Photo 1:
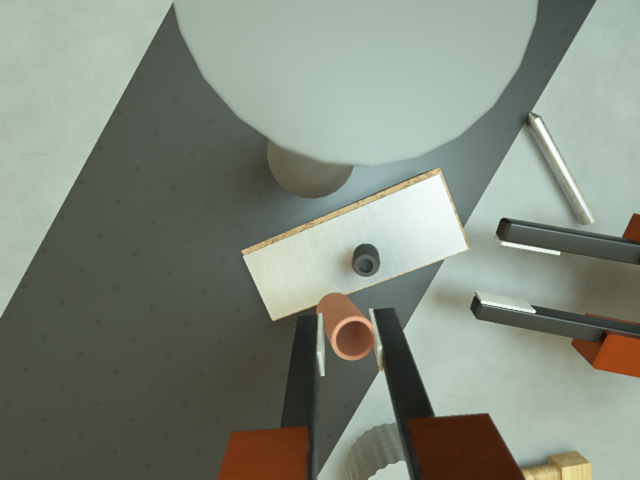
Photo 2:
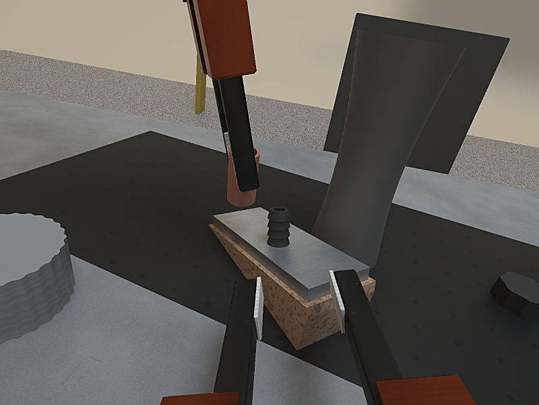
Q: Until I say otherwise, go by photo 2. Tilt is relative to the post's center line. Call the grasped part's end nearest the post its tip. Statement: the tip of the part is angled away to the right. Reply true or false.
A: false

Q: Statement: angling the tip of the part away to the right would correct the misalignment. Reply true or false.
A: true

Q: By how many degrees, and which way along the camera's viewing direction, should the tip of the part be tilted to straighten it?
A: 19° toward the camera

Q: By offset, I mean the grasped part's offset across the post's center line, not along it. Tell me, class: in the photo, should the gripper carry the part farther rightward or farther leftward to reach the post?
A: It should carry it farther rightward.

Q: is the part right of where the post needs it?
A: no

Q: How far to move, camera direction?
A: 11 mm toward the camera.

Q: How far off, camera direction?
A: 11 mm too far from the camera.
